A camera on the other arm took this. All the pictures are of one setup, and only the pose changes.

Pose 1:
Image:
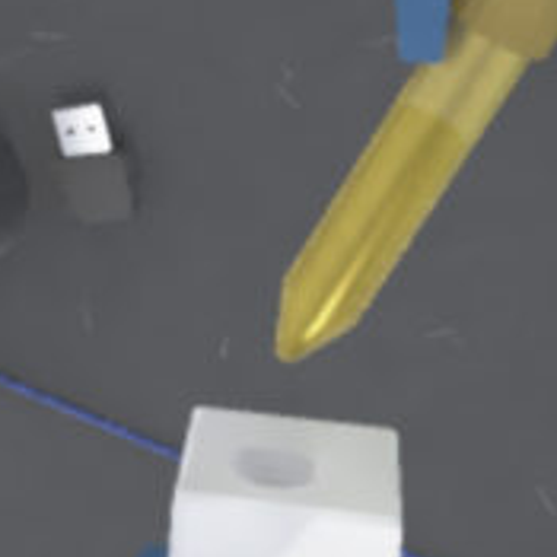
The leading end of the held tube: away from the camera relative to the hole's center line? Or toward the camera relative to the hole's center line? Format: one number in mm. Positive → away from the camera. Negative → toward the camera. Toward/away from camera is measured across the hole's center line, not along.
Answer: 3.7
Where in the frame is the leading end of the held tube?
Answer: [284, 356]
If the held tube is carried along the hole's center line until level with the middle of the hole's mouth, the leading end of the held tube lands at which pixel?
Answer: [276, 449]

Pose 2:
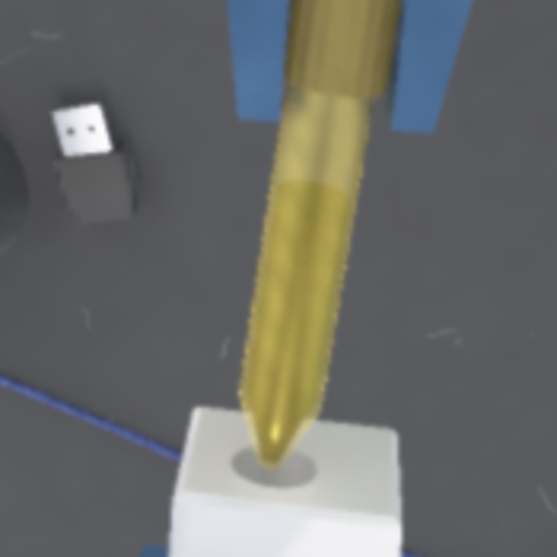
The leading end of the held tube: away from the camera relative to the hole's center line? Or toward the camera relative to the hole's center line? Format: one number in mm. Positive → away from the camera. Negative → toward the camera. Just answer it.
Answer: -1.6
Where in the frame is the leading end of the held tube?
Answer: [269, 465]
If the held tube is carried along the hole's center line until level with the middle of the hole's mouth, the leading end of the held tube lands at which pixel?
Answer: [268, 472]

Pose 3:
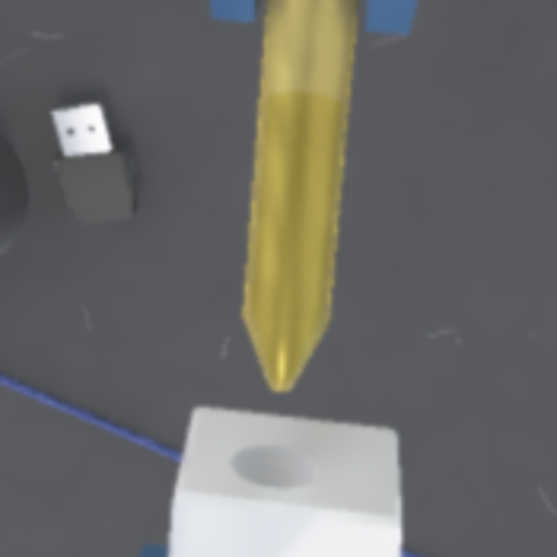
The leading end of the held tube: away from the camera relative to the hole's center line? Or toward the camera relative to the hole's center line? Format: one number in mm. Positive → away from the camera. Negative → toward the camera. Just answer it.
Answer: -2.7
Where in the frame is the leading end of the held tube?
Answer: [280, 387]
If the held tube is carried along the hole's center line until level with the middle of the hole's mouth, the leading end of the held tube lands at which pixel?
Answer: [272, 478]

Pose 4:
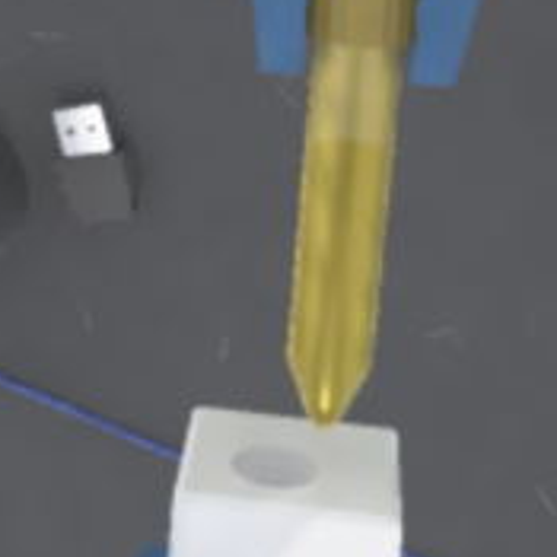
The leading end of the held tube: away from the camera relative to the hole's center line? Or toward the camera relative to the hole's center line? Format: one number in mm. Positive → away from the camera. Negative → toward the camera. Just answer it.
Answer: -0.5
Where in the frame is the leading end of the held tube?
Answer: [323, 428]
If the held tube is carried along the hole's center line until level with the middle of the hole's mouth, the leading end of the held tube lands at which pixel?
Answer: [318, 473]

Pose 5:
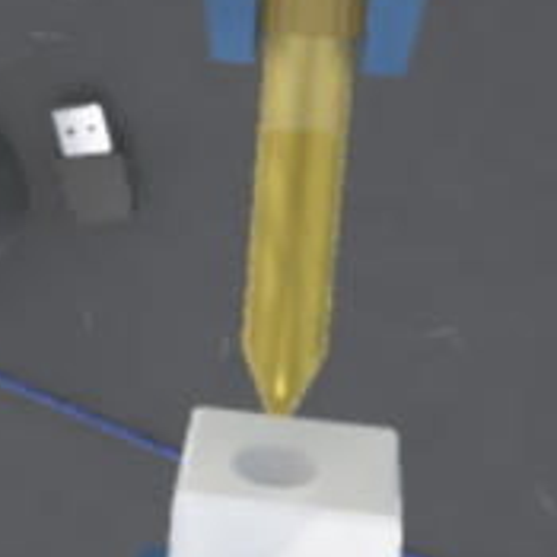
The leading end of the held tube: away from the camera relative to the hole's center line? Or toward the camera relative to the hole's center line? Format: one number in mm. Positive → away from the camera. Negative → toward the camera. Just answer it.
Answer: 0.0
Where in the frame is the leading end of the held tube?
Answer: [278, 416]
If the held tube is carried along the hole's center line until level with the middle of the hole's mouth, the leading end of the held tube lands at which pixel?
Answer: [274, 466]

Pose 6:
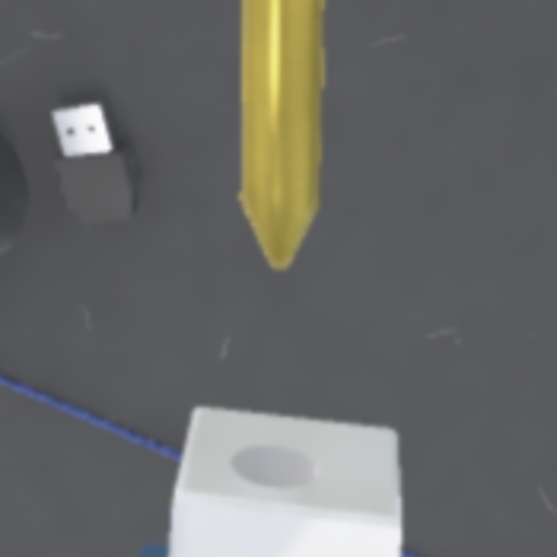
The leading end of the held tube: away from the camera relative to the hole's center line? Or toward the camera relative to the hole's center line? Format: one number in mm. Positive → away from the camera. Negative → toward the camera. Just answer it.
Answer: 12.6
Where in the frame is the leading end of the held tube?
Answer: [279, 264]
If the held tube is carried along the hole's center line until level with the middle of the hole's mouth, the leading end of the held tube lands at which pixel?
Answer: [267, 412]

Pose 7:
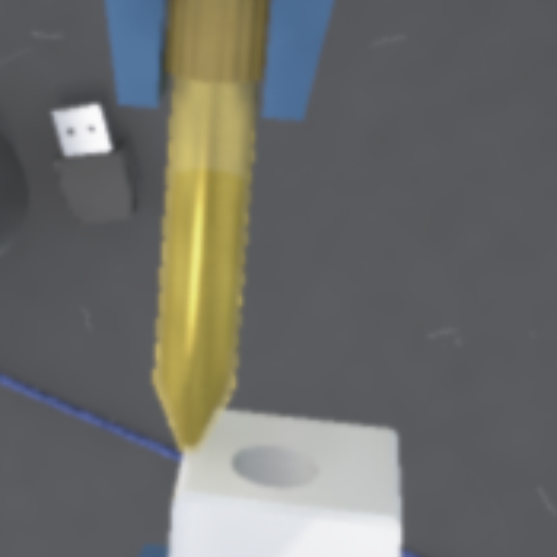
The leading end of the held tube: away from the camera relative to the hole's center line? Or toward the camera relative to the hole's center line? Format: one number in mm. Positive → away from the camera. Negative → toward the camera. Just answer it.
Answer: 1.6
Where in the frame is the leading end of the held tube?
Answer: [189, 449]
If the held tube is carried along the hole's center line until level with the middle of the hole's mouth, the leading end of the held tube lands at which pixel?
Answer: [189, 450]

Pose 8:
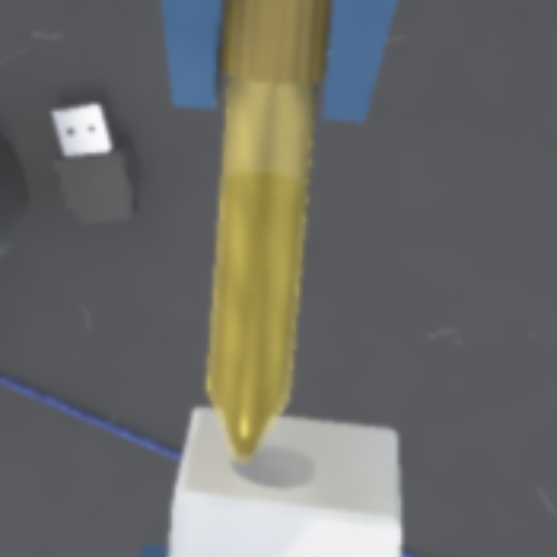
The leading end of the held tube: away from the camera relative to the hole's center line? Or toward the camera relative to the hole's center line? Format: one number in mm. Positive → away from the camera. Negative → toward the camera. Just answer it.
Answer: -1.9
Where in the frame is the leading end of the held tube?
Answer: [242, 459]
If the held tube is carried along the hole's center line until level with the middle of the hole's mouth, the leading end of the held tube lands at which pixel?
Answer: [241, 471]
